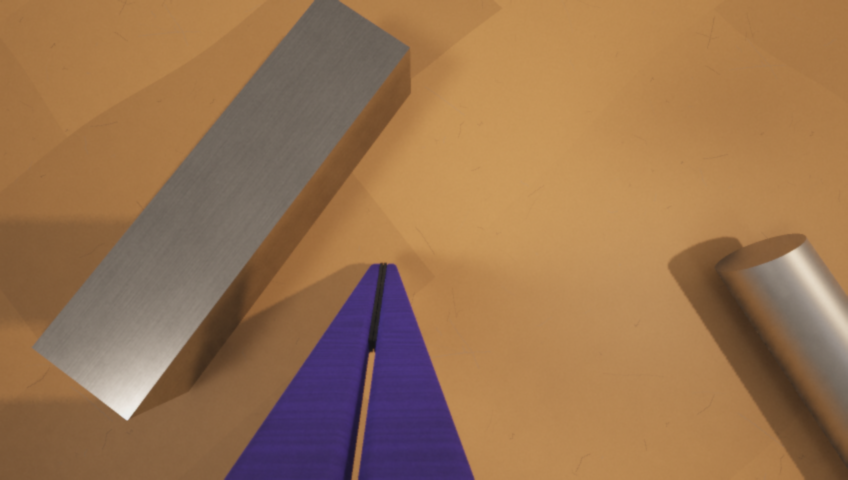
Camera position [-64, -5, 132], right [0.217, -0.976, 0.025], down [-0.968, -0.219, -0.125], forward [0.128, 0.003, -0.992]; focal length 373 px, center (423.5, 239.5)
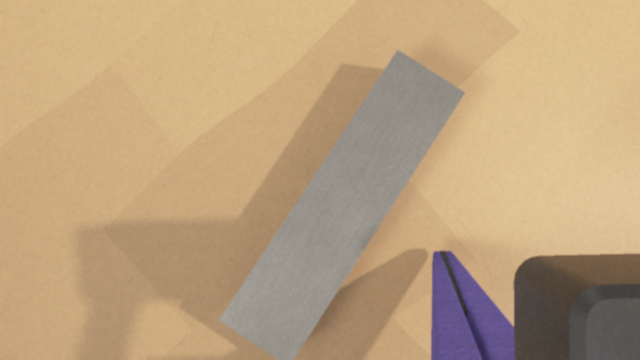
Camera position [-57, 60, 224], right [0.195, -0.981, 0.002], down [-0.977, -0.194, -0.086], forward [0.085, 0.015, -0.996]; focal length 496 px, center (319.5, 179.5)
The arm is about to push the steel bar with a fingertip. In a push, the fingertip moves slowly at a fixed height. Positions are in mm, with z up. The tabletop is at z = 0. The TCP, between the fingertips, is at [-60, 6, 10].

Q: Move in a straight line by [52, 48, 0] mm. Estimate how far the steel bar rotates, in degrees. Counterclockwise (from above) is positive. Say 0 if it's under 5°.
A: 29

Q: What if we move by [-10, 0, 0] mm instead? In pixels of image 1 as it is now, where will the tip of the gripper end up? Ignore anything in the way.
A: [376, 299]
